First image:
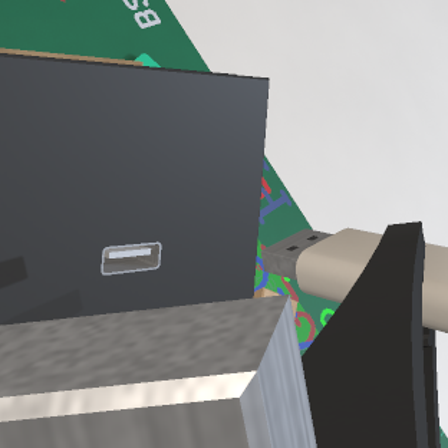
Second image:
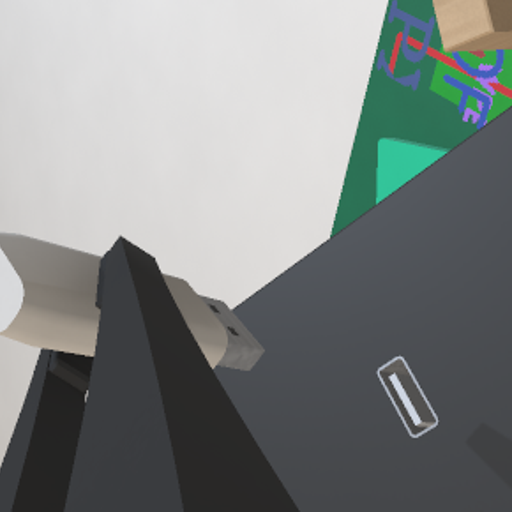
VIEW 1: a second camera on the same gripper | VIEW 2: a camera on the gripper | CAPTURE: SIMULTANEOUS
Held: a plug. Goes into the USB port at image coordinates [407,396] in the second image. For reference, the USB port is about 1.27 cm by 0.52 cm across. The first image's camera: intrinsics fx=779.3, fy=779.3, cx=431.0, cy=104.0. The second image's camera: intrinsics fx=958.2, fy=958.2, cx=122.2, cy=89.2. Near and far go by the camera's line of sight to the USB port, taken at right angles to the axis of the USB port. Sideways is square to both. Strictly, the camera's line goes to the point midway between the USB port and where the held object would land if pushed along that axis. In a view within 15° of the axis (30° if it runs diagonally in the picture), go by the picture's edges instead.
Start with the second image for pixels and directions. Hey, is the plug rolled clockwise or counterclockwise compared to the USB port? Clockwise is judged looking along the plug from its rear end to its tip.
counterclockwise
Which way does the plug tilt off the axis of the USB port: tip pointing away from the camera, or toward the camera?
toward
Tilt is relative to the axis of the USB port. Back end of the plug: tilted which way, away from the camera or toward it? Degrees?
Away from the camera, 2°
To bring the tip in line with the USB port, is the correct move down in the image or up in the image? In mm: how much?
5.4 mm down
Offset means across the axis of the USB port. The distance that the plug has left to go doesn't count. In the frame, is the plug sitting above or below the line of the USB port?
Above
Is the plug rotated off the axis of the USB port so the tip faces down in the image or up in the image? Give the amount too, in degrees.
1° down
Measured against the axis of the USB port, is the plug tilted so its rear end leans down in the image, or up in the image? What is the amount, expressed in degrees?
1° up
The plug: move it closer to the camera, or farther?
Closer
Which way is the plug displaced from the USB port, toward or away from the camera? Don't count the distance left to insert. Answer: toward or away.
away
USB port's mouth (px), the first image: (132, 258)
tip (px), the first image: (285, 249)
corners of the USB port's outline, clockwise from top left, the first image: (104, 249), (159, 243), (157, 266), (102, 273)
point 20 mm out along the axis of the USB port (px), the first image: (181, 276)
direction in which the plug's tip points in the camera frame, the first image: [-0.78, -0.04, 0.63]
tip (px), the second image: (236, 335)
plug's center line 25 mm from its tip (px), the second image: (135, 312)
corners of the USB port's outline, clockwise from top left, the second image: (378, 371), (400, 357), (437, 422), (413, 436)
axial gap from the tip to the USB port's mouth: 36.6 mm
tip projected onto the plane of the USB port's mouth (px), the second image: (343, 355)
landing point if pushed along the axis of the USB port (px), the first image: (185, 221)
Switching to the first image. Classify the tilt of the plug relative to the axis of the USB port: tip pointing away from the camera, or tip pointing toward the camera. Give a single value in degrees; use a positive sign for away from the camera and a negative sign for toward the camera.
-2
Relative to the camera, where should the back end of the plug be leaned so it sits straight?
Toward the camera
